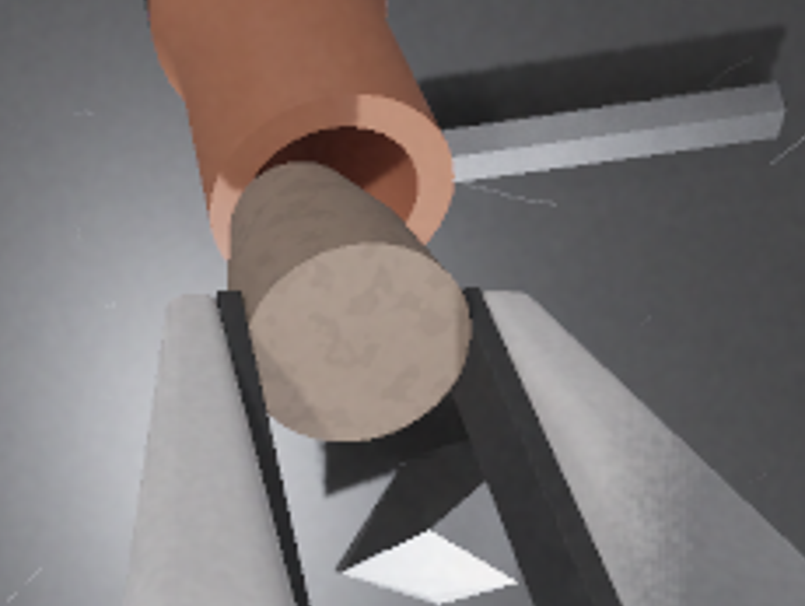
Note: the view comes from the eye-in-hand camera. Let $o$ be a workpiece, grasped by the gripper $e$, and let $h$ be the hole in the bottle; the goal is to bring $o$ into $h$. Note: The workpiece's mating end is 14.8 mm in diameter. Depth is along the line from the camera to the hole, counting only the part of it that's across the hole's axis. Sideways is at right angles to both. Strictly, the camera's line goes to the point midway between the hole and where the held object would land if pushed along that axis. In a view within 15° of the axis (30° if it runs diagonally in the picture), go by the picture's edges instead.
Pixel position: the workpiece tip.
(294, 224)

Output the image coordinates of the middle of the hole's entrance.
(330, 202)

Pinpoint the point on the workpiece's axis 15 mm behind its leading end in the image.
(330, 296)

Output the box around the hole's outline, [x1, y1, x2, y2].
[244, 126, 418, 270]

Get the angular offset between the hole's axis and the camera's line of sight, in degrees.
37.1

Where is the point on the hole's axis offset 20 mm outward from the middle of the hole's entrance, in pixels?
(380, 350)

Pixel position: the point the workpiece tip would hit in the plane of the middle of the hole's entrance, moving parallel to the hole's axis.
(288, 204)

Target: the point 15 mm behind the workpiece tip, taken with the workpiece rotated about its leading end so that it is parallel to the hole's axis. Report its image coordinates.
(327, 336)

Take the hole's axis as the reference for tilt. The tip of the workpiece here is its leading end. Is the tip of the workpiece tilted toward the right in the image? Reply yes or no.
no

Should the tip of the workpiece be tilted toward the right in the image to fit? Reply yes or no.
yes

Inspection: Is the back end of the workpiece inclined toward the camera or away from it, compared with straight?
The back end is inclined 13.4° toward the camera.

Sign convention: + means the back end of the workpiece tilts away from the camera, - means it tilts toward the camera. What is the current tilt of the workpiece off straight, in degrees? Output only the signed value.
-13.4

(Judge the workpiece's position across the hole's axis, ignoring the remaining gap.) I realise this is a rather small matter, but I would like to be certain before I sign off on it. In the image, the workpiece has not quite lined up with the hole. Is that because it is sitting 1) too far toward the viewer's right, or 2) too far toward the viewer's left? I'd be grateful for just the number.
2

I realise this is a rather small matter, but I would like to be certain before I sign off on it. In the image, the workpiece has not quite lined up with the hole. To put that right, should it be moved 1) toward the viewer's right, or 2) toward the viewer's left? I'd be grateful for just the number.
1
